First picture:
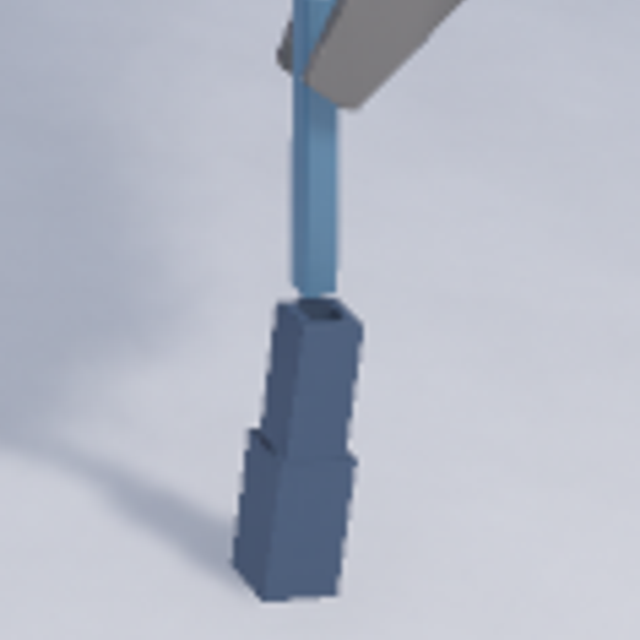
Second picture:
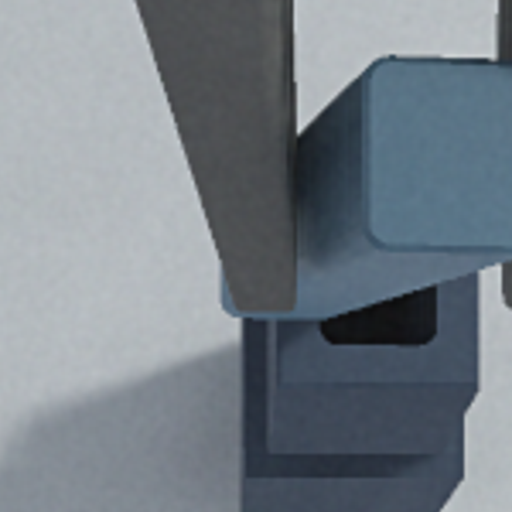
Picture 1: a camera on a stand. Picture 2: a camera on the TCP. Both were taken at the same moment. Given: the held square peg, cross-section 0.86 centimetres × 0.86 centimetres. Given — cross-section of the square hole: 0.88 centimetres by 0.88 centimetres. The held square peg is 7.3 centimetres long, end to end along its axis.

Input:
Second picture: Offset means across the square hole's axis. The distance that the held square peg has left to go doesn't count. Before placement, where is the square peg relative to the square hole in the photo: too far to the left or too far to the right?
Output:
It's too far to the left.
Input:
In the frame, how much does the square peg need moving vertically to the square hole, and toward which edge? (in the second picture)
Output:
1 mm, toward the bottom edge
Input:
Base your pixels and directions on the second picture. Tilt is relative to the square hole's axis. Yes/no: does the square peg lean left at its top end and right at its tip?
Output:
no
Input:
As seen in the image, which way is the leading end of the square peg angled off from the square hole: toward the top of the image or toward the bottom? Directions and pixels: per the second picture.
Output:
top
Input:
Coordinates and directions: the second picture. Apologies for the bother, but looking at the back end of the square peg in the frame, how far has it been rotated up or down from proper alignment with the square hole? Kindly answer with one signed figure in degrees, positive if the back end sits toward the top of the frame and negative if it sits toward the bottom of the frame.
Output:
-9°
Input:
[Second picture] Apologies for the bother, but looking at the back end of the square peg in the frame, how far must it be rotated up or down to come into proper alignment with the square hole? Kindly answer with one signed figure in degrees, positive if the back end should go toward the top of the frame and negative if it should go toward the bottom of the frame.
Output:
+9°
